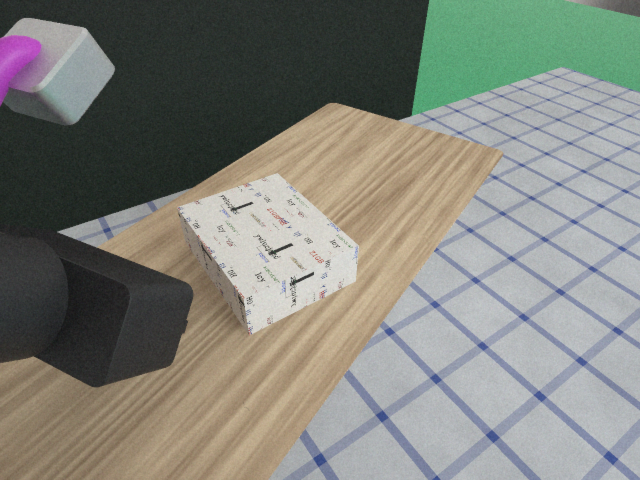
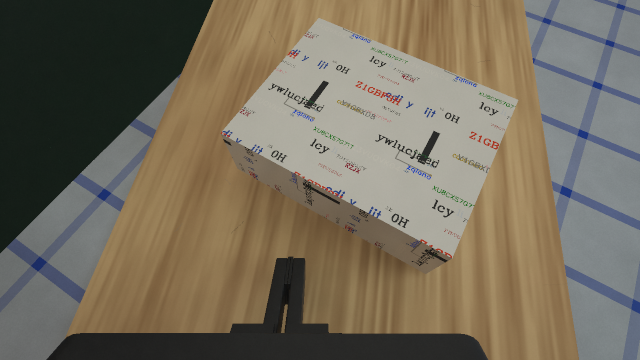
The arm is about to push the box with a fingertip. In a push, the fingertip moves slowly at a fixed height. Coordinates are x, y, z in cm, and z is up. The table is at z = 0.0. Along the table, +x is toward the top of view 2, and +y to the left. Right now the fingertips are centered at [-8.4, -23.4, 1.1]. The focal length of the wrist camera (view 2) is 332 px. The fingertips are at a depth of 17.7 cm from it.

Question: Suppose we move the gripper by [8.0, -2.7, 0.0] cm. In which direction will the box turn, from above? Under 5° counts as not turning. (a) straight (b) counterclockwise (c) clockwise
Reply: c

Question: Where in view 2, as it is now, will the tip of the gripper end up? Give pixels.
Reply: [337, 138]

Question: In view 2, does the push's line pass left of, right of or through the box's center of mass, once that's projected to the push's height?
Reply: Left of it
